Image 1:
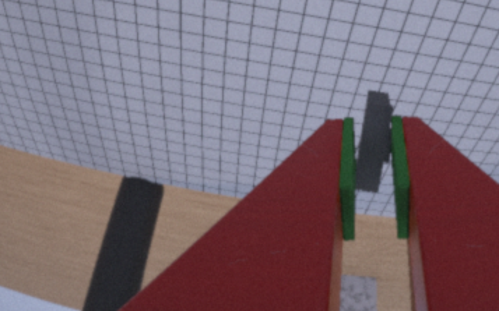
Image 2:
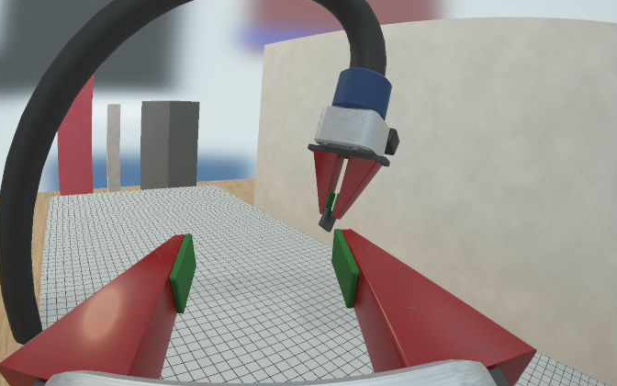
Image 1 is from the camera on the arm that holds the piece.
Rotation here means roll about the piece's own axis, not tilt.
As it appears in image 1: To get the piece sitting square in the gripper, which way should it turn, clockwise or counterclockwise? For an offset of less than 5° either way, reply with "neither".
counterclockwise
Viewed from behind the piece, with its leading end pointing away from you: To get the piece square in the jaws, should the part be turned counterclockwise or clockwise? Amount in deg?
11° counterclockwise
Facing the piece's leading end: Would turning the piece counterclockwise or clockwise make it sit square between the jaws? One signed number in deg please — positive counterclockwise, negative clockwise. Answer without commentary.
-11
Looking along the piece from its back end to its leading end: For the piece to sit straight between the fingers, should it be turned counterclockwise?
yes
